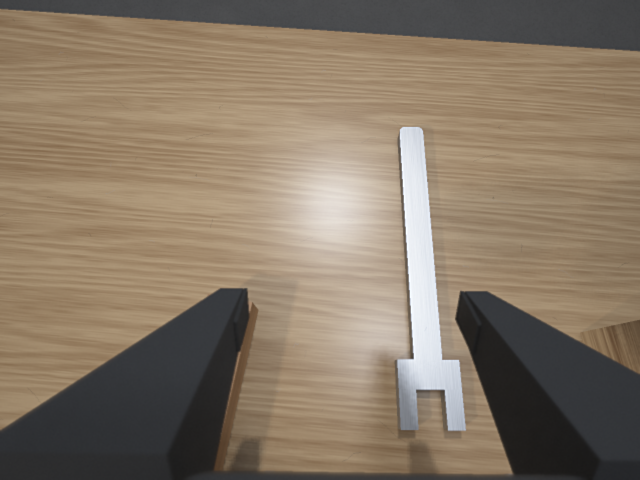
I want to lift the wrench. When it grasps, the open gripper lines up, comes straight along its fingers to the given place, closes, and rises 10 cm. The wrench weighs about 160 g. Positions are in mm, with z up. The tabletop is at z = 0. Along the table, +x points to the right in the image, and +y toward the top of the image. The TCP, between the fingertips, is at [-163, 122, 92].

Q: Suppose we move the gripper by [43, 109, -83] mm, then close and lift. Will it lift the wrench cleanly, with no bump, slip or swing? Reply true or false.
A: true

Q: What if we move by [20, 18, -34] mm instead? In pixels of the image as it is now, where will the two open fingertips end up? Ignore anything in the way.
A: [313, 274] and [475, 276]

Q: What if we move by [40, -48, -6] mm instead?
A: [380, 472] and [605, 475]

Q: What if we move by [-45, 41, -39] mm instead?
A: [163, 225] and [314, 227]

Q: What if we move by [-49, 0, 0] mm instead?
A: [90, 302] and [298, 305]
